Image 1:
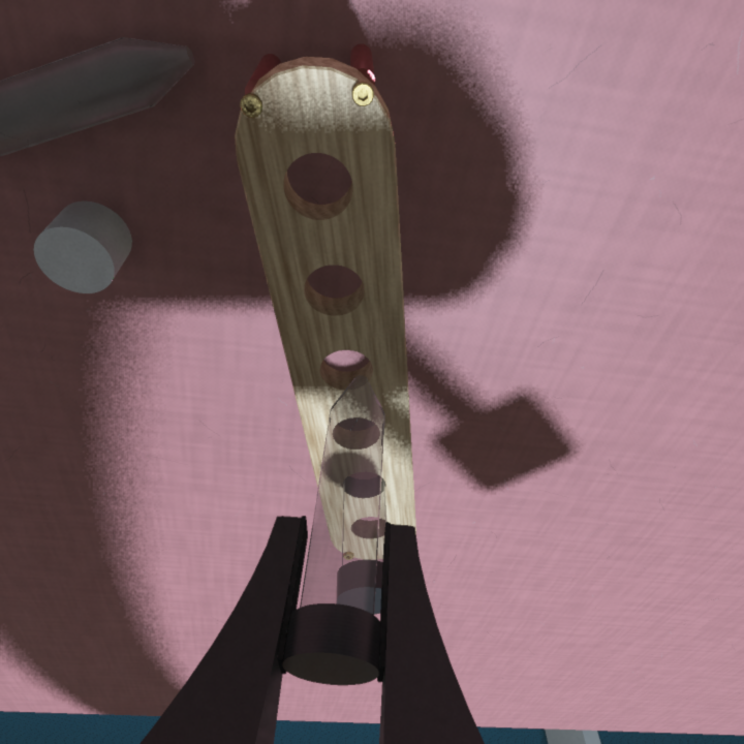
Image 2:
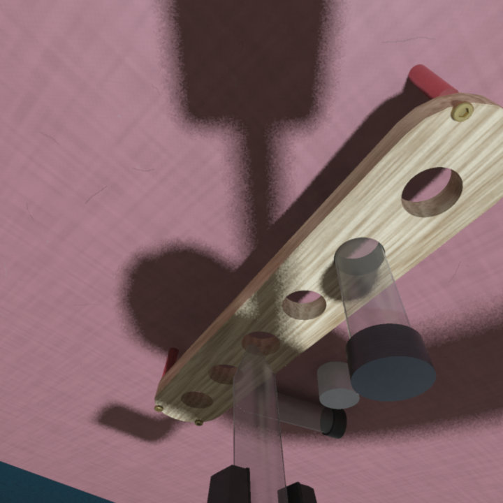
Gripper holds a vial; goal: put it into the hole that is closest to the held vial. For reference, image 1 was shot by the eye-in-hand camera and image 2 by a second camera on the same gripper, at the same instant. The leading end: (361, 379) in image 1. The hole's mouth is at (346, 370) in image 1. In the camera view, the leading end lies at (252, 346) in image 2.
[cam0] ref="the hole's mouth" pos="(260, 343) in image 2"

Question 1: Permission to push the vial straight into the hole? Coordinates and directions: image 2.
Not yet. Tilt the vial's rear end 6° left, pivoting on its leading end. Shift the vial 2.9 mm right and 2.6 mm farther from the camera. Then slide it straight in.
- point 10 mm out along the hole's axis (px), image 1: (346, 396)
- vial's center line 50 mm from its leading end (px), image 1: (342, 558)
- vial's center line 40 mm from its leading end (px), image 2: (259, 472)
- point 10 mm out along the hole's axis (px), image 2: (259, 368)
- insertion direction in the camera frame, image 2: [0.07, -0.62, 0.78]
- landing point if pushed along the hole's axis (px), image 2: (253, 339)
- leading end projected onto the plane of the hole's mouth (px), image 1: (360, 371)
